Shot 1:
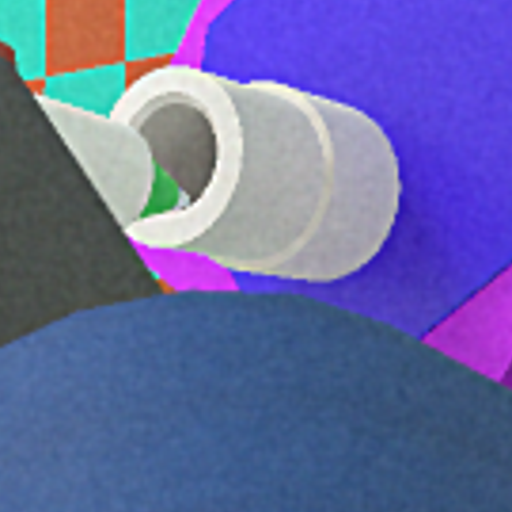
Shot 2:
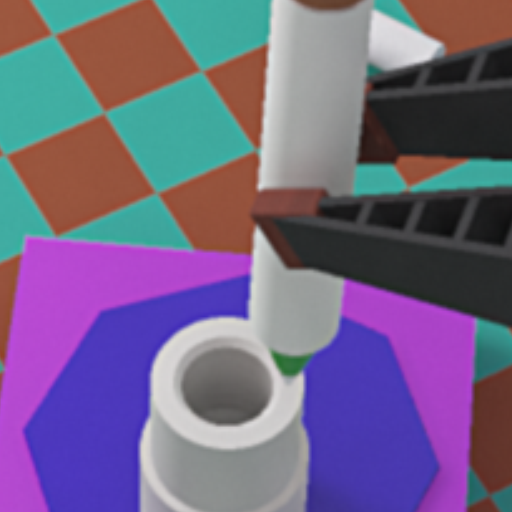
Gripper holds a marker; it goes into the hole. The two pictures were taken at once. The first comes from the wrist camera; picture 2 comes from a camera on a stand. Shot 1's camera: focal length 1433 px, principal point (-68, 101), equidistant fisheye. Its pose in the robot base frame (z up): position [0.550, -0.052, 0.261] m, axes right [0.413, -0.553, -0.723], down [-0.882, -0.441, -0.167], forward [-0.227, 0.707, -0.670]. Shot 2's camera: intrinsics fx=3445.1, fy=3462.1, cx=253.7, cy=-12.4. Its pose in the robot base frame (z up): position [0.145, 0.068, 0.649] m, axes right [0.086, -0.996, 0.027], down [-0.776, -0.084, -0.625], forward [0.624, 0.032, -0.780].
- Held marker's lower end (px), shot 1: (184, 201)
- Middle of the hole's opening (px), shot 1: (167, 156)
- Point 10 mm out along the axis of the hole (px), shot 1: (129, 147)
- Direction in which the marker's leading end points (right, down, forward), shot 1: [0.69, 0.21, 0.69]
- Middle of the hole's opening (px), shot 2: (227, 382)
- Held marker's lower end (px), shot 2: (288, 381)
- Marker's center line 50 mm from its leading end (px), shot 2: (302, 222)
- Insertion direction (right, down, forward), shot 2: [-0.03, 0.62, 0.78]
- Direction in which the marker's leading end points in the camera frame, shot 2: [-0.05, 0.66, 0.75]
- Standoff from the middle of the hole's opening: 6 mm
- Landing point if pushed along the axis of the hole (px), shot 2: (287, 399)
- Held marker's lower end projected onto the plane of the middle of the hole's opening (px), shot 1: (208, 205)
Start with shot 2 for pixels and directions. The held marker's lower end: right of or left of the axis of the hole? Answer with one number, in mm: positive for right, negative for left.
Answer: 12
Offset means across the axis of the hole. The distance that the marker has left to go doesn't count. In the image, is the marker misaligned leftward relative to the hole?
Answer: No
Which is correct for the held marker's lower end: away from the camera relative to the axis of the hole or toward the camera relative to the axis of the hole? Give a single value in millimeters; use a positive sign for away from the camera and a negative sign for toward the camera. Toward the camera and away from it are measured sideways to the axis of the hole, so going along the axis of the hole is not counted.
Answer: -3
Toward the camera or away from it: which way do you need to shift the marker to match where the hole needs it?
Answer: Away
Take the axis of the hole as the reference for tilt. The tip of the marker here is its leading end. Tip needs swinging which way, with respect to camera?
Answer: Away from the camera.
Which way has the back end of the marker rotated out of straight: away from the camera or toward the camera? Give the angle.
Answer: Away from the camera, 3°
